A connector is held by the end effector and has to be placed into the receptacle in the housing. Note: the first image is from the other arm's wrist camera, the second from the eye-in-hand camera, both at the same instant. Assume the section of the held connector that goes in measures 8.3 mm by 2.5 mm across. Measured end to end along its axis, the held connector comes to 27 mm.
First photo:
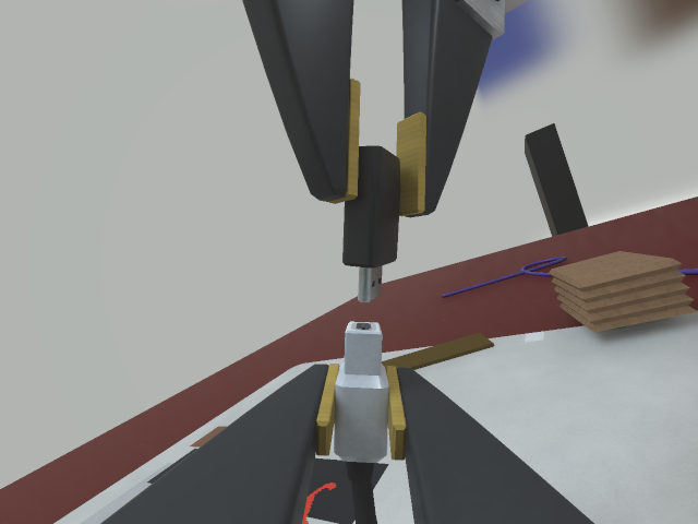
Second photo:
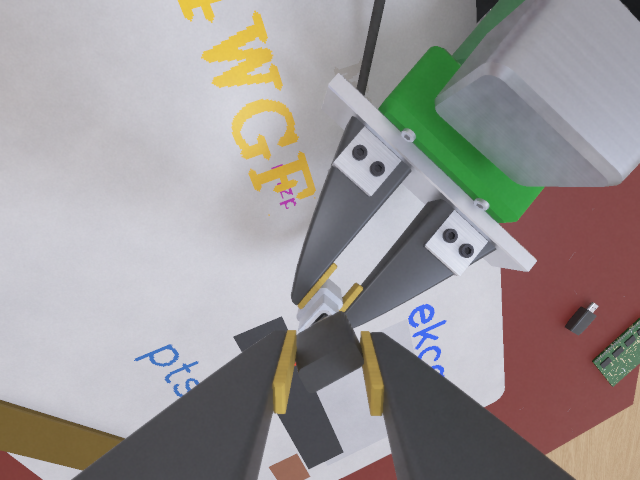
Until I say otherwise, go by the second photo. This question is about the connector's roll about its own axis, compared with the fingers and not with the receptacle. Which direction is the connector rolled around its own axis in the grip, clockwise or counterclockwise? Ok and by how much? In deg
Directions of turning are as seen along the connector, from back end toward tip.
28° counterclockwise
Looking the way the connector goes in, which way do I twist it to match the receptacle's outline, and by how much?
Counterclockwise, 21°
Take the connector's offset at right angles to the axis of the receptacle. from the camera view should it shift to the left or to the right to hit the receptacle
to the left
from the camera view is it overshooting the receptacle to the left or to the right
to the right
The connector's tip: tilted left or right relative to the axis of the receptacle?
Left
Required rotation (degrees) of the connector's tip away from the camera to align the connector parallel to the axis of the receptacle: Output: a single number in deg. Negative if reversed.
-8
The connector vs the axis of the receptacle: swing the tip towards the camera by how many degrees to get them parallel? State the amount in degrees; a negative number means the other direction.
+8
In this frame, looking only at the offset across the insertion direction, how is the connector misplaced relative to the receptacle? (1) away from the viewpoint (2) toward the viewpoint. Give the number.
2
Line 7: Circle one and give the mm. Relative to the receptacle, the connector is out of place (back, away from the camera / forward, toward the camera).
Forward, toward the camera, 3 mm
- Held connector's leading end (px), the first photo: (369, 298)
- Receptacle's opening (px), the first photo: (363, 326)
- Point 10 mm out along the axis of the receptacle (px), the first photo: (365, 277)
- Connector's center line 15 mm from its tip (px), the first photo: (373, 221)
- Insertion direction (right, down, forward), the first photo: [-0.03, 1.00, -0.04]
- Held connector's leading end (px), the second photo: (322, 323)
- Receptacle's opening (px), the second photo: (318, 323)
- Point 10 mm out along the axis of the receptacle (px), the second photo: (317, 339)
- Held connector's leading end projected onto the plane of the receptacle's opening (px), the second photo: (322, 314)
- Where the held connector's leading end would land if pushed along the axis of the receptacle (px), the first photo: (368, 329)
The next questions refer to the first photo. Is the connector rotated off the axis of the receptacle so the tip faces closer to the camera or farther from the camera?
Farther
